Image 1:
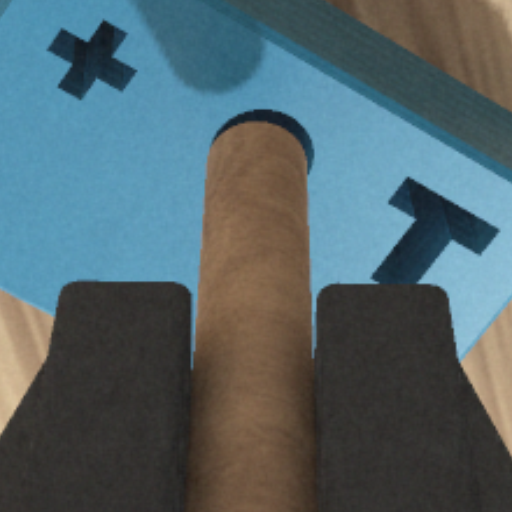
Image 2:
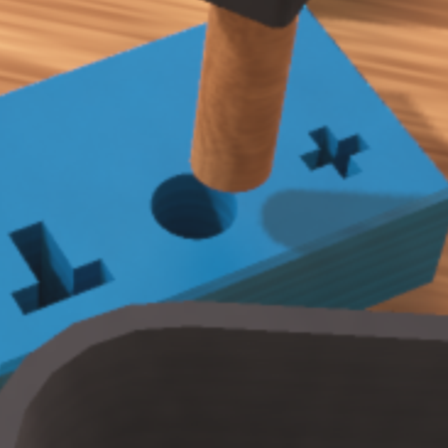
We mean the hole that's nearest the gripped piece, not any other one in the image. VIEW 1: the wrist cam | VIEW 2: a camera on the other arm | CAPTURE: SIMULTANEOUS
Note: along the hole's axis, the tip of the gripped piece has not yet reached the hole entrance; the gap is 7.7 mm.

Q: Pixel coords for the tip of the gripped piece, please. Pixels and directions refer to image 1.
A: (256, 165)

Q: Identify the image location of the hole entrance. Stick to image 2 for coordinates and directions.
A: (194, 205)

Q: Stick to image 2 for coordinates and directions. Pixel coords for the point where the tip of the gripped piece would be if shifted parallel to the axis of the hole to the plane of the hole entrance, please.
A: (224, 212)

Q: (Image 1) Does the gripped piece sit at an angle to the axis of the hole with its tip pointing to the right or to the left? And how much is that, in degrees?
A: 3° right

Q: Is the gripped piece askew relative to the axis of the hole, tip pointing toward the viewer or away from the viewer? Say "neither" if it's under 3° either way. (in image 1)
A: neither

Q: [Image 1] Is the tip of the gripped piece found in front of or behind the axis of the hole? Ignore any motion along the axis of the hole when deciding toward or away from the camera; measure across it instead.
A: In front

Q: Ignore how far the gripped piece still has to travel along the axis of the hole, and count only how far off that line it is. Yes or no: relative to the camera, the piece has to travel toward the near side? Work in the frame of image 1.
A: No

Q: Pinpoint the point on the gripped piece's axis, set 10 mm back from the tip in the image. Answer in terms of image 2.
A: (242, 89)

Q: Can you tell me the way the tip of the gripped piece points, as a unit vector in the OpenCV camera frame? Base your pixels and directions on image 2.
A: [-0.02, 0.57, 0.82]

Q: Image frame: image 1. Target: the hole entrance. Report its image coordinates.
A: (261, 156)

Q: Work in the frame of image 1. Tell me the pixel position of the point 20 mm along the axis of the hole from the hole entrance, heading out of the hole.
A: (272, 276)

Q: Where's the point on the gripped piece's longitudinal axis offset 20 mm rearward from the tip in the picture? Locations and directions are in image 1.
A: (254, 297)

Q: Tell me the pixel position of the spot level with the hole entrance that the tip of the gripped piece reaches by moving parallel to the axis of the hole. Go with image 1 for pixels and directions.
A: (253, 124)

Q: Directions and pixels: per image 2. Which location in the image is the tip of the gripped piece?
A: (231, 163)
